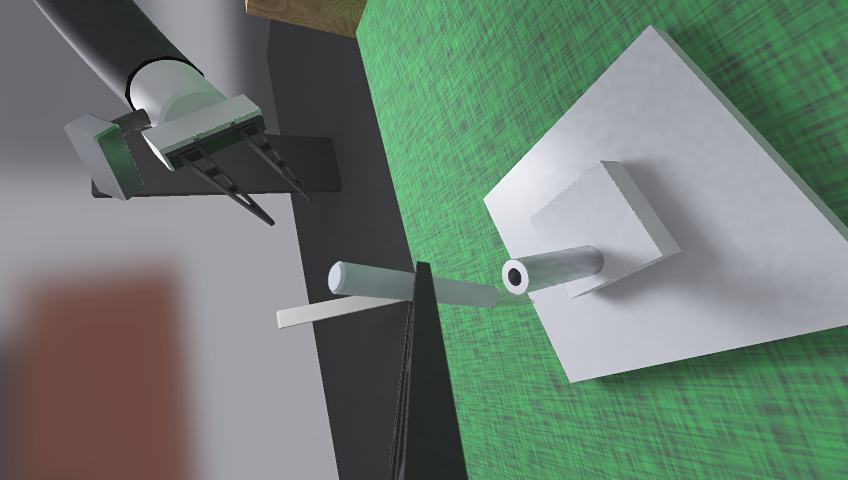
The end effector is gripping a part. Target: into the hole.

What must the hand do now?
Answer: Tilt the part's back end 13° down in the image and 13° farther from the camera, pivoting on its leading end. Move the part 15 mm up in the image and 16 mm farther from the camera. Then push it straight in.
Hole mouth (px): [514, 277]
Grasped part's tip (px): [533, 302]
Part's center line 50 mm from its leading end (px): [468, 293]
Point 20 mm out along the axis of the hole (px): [489, 282]
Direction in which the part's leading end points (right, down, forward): [0.75, 0.19, 0.64]
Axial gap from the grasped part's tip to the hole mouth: 9 mm
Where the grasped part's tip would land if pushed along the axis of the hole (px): [544, 298]
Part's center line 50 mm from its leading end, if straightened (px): [456, 324]
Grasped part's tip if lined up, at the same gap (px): [503, 279]
